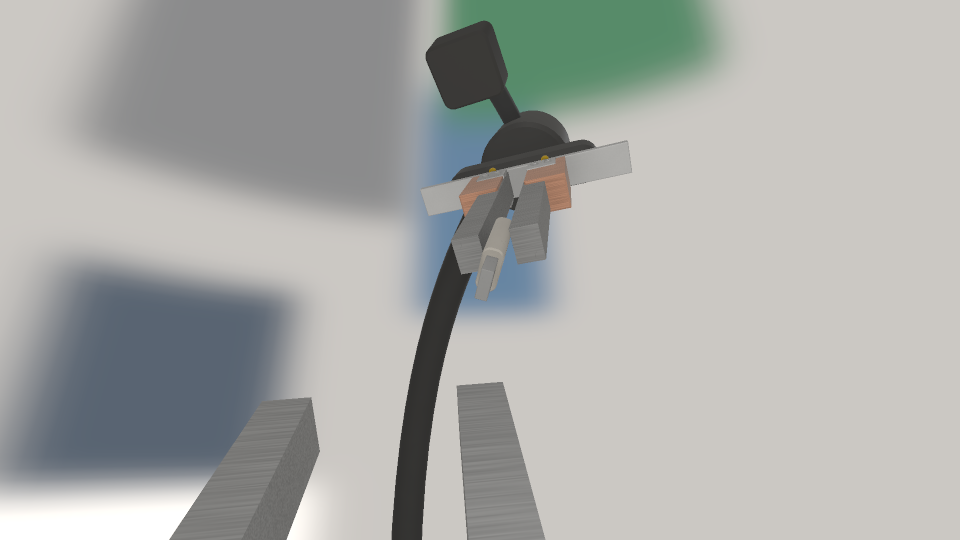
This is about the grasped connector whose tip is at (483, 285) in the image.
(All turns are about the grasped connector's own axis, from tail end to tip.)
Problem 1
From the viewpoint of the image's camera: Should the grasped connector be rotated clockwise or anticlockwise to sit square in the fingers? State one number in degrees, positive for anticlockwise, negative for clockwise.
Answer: 27.4
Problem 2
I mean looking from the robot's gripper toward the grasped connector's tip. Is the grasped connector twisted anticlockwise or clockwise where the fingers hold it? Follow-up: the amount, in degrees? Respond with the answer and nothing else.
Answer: Anticlockwise, 27.4°
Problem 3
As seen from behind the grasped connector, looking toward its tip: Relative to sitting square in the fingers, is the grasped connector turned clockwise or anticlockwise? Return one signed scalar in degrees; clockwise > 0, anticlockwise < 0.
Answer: -27.4
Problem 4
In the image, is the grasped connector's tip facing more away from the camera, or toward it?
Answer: Toward
